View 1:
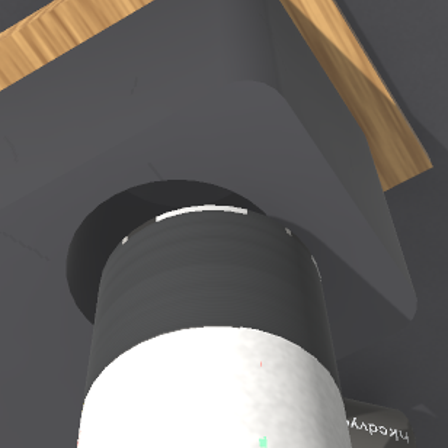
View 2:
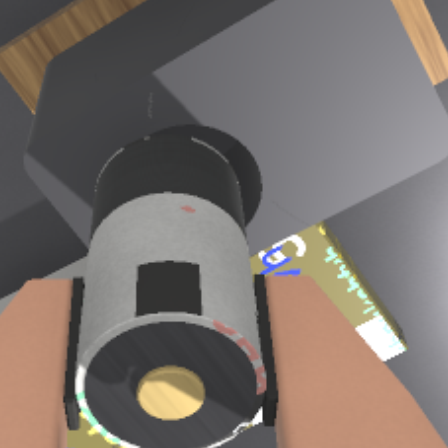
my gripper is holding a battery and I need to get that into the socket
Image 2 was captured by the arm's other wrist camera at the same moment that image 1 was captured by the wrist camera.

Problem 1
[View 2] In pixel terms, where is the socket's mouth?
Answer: [188, 190]
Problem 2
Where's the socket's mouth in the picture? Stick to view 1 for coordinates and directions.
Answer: [178, 272]
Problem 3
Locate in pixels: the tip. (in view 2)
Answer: [167, 198]
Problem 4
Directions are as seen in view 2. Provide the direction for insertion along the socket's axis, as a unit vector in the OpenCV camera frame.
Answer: [-0.01, -0.57, 0.82]
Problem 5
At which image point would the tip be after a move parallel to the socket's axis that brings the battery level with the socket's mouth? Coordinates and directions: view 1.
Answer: [210, 275]
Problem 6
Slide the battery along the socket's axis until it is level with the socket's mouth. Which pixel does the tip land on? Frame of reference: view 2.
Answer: [167, 188]
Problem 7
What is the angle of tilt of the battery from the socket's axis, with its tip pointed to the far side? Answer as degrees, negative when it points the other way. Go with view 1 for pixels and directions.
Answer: 0.0
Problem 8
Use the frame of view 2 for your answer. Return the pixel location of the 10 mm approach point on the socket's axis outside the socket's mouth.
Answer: [190, 220]
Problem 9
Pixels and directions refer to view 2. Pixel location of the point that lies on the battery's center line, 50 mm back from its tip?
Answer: [170, 390]
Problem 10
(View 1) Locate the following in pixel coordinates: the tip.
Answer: [210, 294]
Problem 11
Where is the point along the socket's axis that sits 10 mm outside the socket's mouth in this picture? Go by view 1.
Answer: [176, 330]
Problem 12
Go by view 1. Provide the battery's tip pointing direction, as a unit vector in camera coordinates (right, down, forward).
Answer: [-0.03, -0.48, 0.88]
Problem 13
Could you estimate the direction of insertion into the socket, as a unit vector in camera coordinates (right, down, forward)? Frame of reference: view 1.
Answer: [-0.03, -0.48, 0.88]
